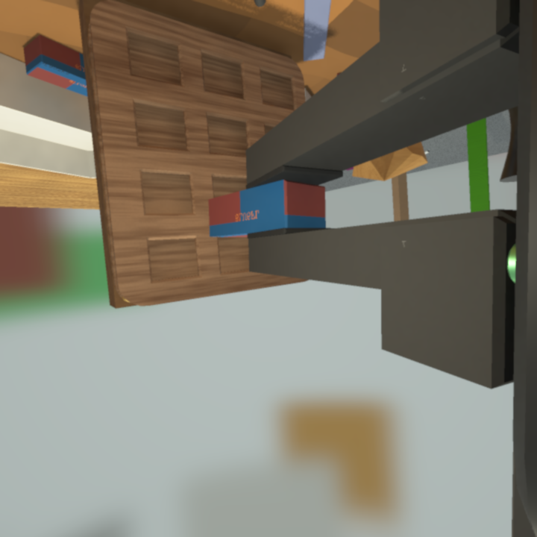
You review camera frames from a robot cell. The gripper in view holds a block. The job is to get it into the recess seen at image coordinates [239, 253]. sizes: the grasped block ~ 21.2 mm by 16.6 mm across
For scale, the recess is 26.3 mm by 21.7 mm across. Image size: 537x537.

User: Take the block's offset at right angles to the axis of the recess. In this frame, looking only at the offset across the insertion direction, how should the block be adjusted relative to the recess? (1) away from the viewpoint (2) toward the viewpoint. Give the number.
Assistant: 1

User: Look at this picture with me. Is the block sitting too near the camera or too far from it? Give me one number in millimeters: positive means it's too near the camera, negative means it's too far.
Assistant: +26 mm

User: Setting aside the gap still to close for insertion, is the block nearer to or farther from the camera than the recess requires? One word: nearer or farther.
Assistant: nearer

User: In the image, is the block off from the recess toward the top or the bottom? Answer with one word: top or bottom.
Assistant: top

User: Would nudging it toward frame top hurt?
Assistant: Yes

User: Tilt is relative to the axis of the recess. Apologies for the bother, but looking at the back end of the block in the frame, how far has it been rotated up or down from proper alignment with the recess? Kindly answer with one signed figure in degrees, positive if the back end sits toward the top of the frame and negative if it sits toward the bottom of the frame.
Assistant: -2.7°

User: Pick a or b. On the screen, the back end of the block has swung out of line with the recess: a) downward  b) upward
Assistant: a

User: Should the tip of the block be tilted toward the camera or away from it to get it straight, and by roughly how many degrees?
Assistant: Away from the camera, 6.7°
